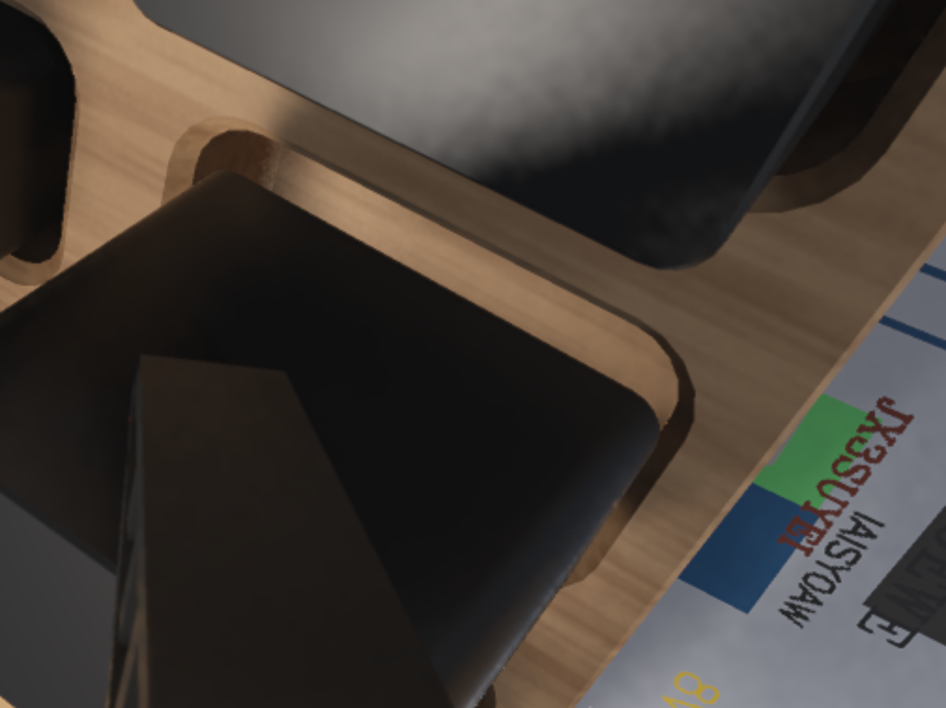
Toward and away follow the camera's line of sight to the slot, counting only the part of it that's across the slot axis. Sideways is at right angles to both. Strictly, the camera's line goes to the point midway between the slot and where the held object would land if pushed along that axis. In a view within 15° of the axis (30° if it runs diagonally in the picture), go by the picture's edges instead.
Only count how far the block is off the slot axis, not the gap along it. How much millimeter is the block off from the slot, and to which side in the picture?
1.6 mm to the right
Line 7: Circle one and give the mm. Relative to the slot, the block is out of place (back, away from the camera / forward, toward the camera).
Forward, toward the camera, 5.8 mm
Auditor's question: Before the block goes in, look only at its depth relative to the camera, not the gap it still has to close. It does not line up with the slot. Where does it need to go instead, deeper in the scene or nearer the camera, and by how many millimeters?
Deeper in the scene, 5.8 mm
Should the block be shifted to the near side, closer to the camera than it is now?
No
